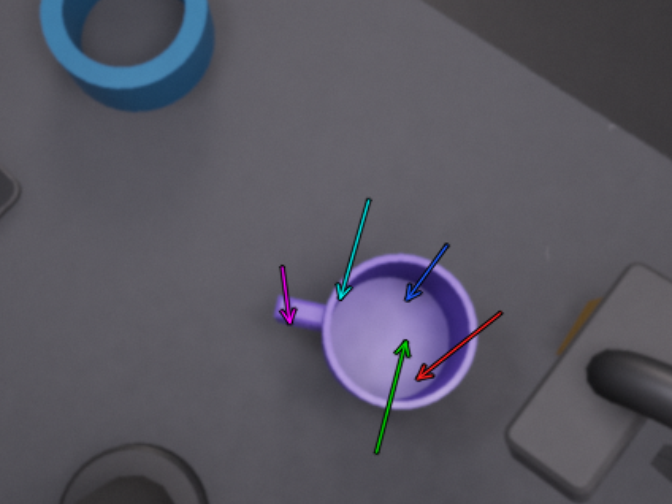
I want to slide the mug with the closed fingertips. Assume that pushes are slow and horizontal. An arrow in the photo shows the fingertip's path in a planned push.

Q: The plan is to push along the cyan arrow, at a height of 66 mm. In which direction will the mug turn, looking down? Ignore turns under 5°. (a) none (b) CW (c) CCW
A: c
